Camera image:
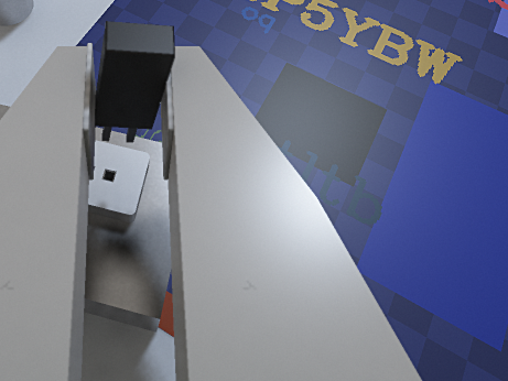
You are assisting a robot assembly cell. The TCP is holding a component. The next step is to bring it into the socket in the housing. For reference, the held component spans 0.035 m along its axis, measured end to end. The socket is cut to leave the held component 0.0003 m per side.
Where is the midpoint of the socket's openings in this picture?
(98, 172)
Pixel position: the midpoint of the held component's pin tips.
(117, 138)
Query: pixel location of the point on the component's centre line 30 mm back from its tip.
(136, 57)
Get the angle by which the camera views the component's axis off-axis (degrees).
27.5°
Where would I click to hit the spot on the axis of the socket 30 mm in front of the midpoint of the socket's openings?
(95, 103)
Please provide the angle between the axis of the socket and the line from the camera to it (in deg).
25.4°
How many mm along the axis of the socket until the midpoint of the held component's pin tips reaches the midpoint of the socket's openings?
15.4 mm
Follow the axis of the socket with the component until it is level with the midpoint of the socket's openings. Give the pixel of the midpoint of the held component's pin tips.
(117, 170)
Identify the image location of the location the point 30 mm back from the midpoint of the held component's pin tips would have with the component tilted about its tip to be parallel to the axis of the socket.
(118, 52)
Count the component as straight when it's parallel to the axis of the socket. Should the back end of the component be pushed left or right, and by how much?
Left, 5.5°
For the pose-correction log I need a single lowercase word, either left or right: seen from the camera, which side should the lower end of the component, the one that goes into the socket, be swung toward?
right
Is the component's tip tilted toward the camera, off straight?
No.
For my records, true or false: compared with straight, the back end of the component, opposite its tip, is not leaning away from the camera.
True
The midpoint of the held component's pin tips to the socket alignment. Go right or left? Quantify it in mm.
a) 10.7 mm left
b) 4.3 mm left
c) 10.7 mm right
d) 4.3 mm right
b
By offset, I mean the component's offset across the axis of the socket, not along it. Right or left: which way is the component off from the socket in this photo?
It's off to the right.
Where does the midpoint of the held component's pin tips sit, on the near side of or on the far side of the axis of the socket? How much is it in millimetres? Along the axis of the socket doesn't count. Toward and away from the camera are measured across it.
far side, 0.4 mm
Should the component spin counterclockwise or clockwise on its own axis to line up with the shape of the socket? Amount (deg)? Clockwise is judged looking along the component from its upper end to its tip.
clockwise, 14.5°
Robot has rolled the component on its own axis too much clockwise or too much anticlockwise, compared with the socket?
anticlockwise
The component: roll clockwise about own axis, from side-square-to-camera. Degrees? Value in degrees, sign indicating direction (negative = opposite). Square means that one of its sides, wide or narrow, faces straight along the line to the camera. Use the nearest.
-10.6
